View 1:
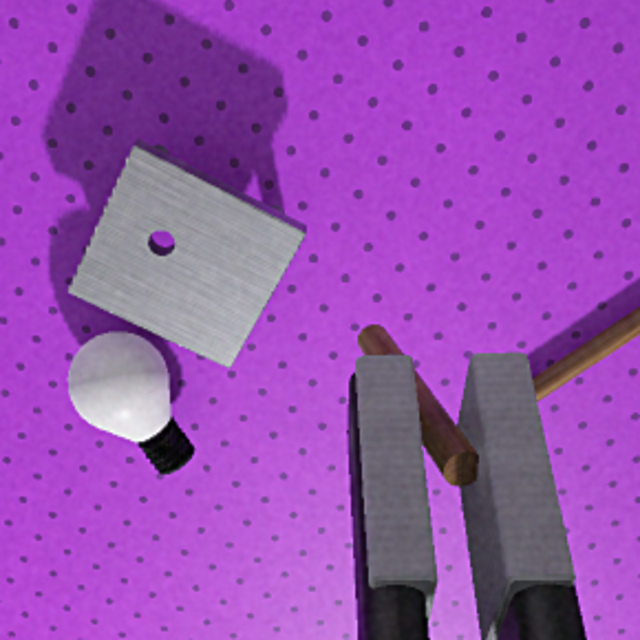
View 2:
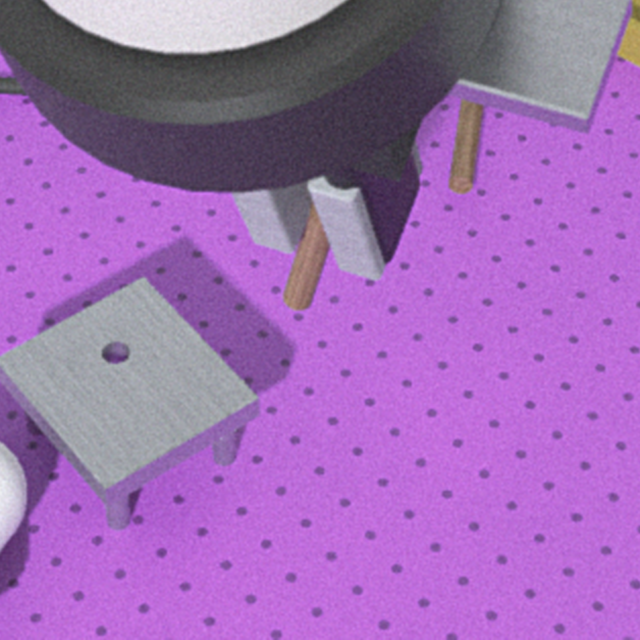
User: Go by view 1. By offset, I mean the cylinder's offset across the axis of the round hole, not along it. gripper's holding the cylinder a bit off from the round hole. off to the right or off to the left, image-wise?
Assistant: to the right
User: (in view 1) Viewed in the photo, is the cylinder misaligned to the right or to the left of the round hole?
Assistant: Right
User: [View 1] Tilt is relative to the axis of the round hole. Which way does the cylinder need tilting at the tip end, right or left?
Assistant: Right
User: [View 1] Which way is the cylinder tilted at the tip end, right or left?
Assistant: Left
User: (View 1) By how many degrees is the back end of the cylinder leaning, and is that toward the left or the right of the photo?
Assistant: 12°, toward the right.
